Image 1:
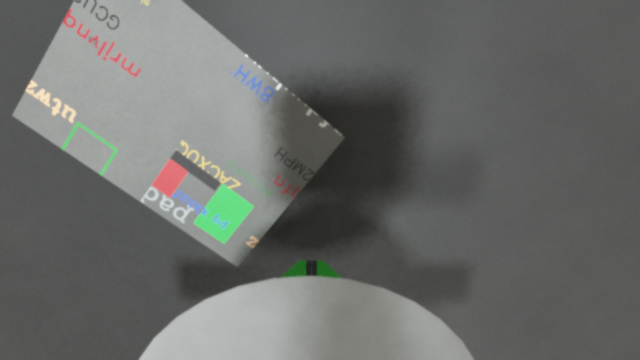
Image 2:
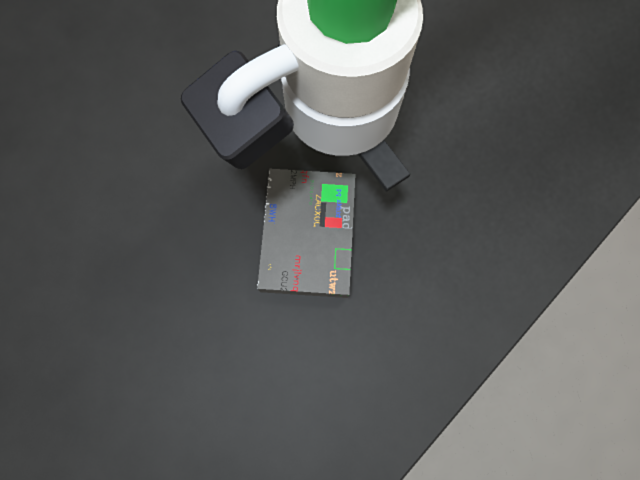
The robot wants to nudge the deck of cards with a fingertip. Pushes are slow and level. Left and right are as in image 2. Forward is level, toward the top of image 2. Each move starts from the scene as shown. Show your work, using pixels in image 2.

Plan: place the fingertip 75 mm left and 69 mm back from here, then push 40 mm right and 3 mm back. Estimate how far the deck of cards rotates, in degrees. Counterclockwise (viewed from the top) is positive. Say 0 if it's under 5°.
Center of mass: [308, 232]
Path: [241, 226] to [293, 230]
The line of the push goes through the center of mass.
That leaves almost no lever to turn it.
Answer: 0

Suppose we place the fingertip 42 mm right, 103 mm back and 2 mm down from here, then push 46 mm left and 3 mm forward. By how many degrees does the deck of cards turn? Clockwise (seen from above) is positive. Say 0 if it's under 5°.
Center of mass: [308, 232]
Path: [394, 270] to [333, 266]
Looking along the push, its line passes 26 mm left of the center of mass.
Pushing on the left turns it clockwise.
Answer: 16

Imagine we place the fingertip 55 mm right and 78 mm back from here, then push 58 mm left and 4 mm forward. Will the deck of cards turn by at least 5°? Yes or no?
Center of mass: [308, 232]
Path: [410, 238] to [334, 233]
The line of the push goes through the center of mass.
That leaves almost no lever to turn it.
Answer: No

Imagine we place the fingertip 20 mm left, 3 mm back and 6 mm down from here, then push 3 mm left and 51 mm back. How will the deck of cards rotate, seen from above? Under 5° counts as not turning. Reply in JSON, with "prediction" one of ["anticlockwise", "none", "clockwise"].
Center of mass: [308, 232]
Path: [314, 150] to [309, 210]
The line of the push goes through the center of mass.
That leaves almost no lever to turn it.
Answer: {"prediction": "none"}

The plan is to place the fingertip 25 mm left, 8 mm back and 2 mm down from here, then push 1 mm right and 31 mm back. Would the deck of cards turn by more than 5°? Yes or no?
Center of mass: [308, 232]
Path: [307, 155] to [308, 190]
Looking along the push, its line passes 1 mm left of the center of mass.
That leaves almost no lever to turn it.
Answer: No
